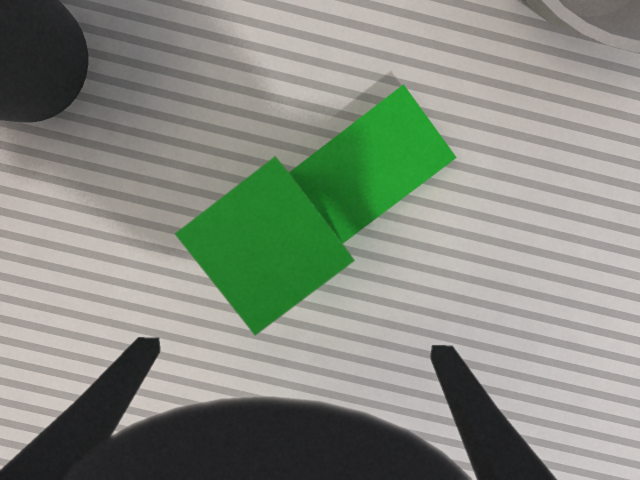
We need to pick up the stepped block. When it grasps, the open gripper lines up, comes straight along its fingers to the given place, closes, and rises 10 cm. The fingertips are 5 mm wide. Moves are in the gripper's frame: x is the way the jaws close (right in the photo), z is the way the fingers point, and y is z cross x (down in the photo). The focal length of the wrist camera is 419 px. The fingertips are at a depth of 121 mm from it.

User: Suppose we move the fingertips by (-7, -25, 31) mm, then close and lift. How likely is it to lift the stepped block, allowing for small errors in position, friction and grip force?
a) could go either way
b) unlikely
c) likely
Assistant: c

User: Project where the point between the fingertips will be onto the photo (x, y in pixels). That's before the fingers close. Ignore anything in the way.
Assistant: (279, 230)

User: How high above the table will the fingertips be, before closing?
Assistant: 31 mm
